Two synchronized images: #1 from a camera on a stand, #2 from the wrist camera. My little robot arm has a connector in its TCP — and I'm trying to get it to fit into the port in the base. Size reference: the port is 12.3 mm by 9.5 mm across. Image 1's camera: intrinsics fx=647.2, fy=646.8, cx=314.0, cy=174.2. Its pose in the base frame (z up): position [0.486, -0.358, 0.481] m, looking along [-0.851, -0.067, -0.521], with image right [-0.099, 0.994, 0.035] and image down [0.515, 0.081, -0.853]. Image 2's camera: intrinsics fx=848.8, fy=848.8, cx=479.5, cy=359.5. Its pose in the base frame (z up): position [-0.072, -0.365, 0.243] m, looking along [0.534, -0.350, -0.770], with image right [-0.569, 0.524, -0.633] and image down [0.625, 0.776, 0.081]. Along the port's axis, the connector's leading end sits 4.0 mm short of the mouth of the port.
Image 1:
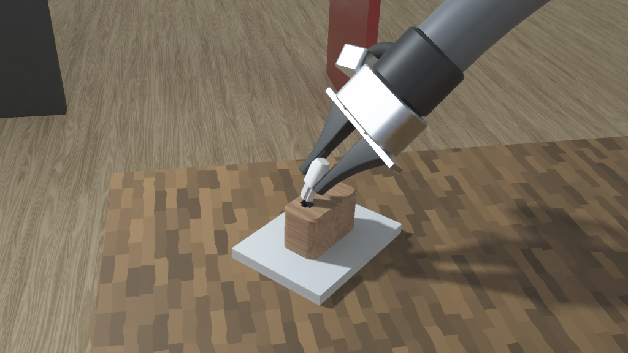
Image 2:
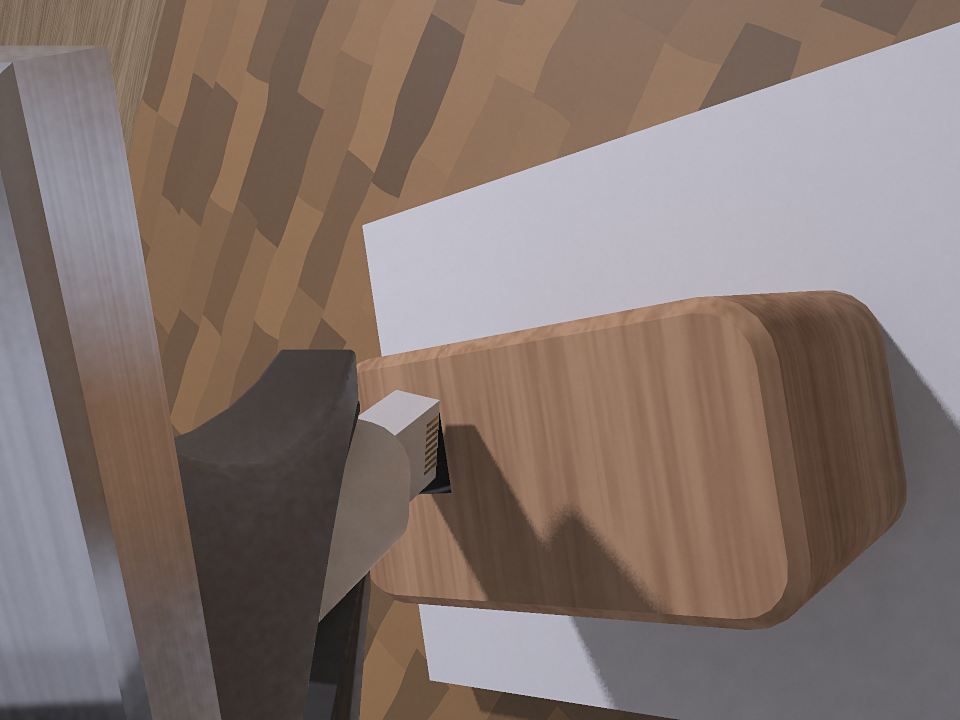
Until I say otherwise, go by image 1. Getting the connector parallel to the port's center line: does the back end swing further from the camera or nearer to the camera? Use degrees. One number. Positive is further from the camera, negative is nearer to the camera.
-1.4
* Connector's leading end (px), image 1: (306, 197)
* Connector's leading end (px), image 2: (416, 433)
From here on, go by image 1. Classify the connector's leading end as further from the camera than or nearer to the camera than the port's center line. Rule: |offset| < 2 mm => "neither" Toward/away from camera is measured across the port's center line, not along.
Further
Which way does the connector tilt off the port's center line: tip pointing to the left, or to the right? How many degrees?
Left, 19.6°
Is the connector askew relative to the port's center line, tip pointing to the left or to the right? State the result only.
Left
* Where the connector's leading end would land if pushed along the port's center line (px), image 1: (306, 201)
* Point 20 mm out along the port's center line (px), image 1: (307, 184)
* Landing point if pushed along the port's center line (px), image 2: (436, 429)
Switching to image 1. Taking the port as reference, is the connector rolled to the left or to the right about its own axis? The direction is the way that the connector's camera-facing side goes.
Left
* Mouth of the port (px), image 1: (307, 203)
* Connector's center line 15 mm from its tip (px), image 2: (360, 479)
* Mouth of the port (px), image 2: (426, 451)
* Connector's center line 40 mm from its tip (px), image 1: (323, 161)
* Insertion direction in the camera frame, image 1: [-0.03, 0.85, 0.52]
